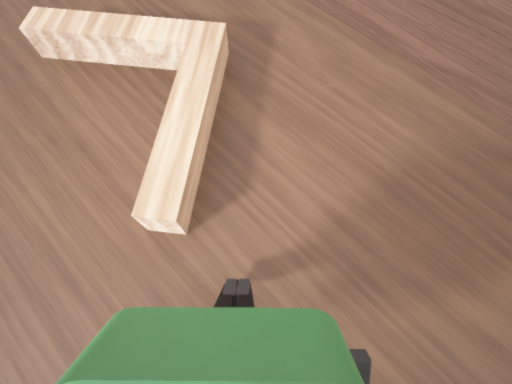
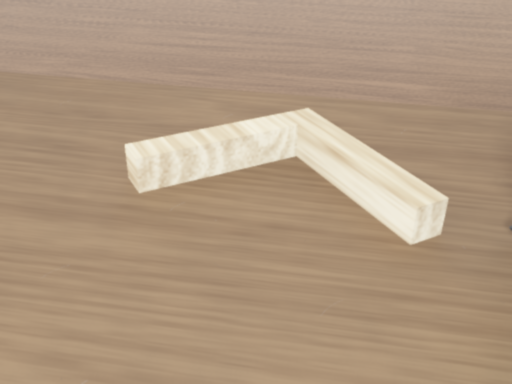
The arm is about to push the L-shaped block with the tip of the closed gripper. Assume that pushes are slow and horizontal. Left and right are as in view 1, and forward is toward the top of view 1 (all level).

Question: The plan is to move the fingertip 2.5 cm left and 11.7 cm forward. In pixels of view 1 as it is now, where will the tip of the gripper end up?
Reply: (206, 110)

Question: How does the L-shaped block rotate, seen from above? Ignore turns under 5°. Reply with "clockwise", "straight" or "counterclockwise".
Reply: straight

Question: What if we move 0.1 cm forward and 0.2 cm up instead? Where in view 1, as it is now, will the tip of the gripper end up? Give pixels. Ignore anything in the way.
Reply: (238, 282)

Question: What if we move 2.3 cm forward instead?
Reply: (239, 243)
